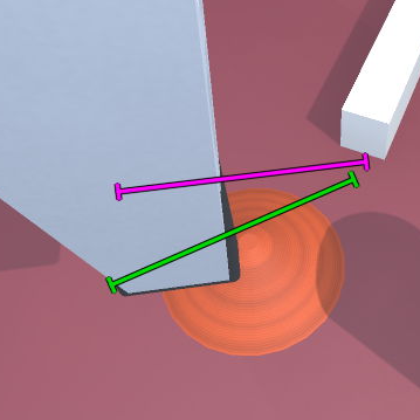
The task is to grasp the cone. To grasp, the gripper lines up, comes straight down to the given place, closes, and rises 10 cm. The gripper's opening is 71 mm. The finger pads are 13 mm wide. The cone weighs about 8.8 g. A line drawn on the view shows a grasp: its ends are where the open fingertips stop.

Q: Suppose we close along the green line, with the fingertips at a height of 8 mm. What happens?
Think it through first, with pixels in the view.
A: Open fingertips: [111, 285] and [353, 179]
Way in: clear.
The fingers overlap it by 5 mm from their tips.
They meet a corner or a slope.
That's too steep for friction to hold.
Answer: It slips out of the fingers as they lift.
